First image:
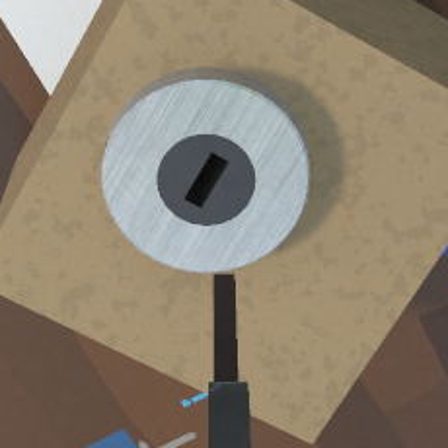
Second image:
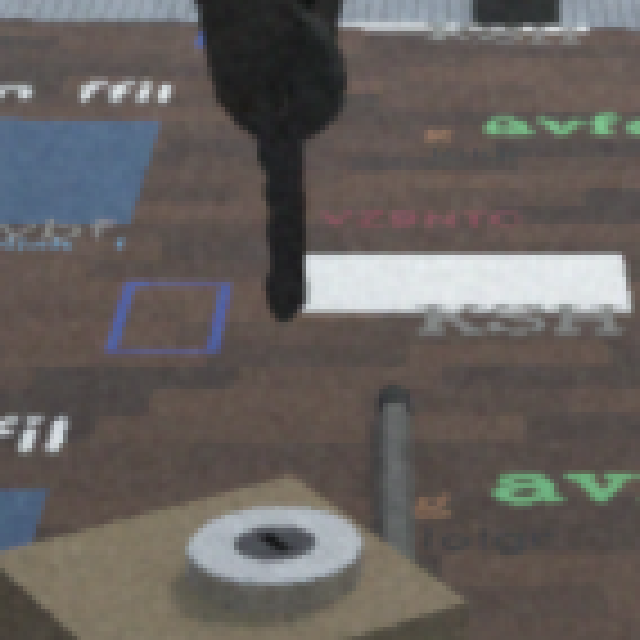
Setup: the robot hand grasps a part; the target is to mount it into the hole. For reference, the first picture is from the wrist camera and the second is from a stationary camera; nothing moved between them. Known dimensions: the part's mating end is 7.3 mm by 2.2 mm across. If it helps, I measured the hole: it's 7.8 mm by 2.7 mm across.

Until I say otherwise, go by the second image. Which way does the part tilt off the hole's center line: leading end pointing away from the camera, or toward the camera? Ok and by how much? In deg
0°
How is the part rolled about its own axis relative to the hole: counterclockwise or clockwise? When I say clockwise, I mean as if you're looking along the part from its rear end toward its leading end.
Counterclockwise
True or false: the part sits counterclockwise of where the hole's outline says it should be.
True.
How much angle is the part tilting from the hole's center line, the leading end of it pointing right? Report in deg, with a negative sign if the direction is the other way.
1
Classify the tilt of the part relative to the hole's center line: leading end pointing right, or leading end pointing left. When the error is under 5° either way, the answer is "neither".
neither
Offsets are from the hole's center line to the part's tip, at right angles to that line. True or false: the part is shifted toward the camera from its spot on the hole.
True
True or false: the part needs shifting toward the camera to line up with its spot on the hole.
False
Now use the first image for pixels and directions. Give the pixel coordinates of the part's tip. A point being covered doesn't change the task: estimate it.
(223, 291)
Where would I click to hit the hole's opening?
(206, 180)
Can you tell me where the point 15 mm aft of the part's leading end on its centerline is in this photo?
(225, 361)
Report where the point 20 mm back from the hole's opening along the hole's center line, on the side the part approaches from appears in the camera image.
(204, 241)
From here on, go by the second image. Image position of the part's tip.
(284, 319)
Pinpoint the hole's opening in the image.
(275, 543)
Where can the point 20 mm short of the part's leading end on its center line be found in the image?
(281, 201)
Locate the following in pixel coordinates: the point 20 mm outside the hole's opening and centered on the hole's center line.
(274, 432)
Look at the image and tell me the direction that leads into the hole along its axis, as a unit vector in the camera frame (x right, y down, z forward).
[-0.06, 0.94, 0.32]
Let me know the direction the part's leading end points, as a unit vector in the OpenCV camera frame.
[-0.05, 0.94, 0.33]
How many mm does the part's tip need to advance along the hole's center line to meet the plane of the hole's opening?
41.5 mm
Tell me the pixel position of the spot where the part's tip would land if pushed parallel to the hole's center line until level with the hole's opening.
(287, 553)
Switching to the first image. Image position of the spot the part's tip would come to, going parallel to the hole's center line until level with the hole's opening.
(224, 154)
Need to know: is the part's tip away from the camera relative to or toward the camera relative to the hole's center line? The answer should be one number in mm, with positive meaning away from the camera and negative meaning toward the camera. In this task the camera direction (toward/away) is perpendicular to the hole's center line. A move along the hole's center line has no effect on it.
-3.8
